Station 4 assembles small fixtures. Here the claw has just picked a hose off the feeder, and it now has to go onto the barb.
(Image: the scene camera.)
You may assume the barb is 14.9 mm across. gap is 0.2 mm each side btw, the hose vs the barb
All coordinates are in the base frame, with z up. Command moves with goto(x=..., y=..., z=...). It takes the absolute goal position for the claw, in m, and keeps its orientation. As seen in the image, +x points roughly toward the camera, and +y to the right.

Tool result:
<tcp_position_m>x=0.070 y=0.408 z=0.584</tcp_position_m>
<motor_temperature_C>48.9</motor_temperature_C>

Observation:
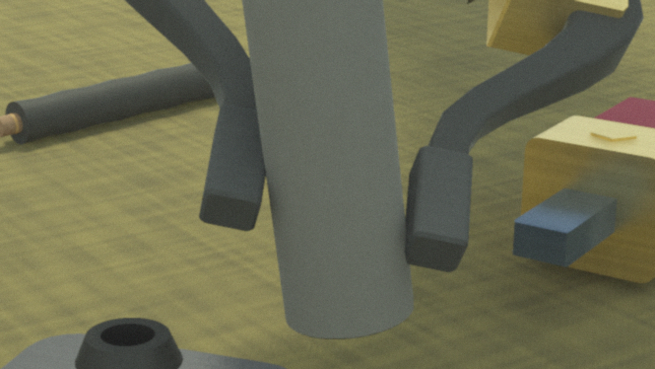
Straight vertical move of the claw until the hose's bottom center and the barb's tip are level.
goto(x=0.070, y=0.408, z=0.582)
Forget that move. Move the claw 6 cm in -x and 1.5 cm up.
goto(x=0.010, y=0.408, z=0.599)
